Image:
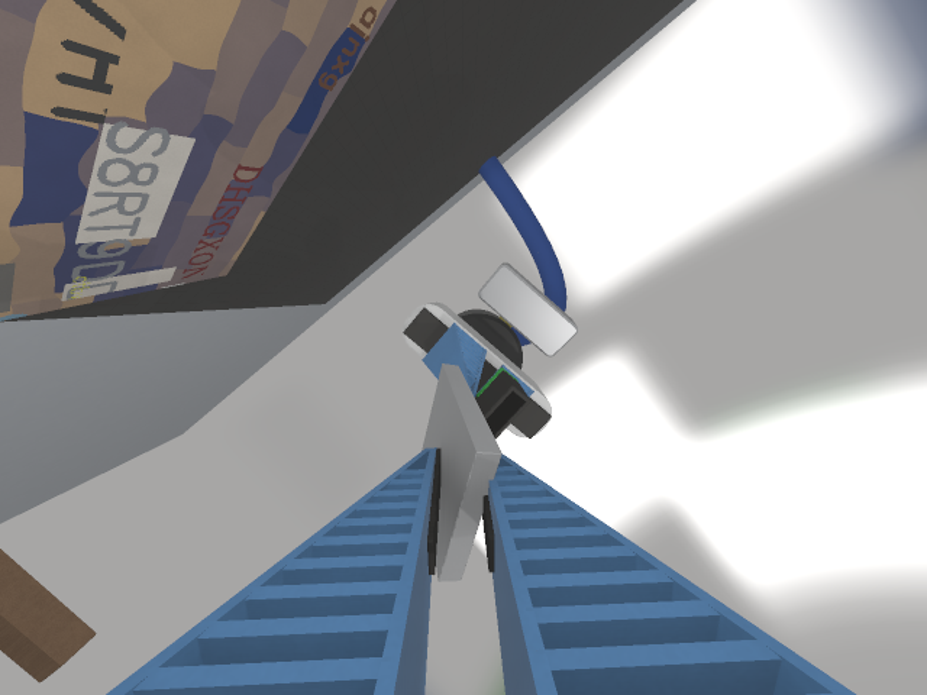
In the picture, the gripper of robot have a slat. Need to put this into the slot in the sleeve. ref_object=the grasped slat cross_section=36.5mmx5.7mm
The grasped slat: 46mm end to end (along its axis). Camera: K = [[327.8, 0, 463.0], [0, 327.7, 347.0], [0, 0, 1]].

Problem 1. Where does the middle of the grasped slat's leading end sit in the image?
[438, 412]
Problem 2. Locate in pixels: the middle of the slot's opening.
[486, 432]
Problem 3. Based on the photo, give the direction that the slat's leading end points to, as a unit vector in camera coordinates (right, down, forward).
[-0.21, -0.34, 0.92]
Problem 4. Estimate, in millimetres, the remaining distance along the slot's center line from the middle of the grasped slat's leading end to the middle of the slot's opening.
8.7 mm
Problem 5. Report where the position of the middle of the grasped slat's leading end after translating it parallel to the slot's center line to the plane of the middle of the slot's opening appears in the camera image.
[438, 402]
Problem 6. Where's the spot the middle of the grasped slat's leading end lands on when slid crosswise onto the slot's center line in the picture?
[489, 443]
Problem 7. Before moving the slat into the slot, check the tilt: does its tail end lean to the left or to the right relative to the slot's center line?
Right
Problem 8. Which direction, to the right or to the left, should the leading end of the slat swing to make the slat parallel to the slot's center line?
Right
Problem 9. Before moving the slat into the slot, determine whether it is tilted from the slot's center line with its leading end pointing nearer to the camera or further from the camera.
Nearer
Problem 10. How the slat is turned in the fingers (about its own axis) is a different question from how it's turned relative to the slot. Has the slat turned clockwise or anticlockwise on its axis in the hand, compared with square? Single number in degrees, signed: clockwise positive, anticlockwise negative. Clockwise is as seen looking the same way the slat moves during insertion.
15
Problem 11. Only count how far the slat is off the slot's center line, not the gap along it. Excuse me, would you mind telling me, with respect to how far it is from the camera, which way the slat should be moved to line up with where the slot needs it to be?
Farther from the camera
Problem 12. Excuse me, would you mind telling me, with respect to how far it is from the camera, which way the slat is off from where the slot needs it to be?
Too near the camera
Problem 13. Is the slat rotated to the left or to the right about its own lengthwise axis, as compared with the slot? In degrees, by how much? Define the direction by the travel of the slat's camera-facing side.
28° left
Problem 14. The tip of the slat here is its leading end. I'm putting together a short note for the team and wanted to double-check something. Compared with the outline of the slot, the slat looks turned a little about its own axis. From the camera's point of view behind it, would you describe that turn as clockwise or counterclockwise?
Counterclockwise
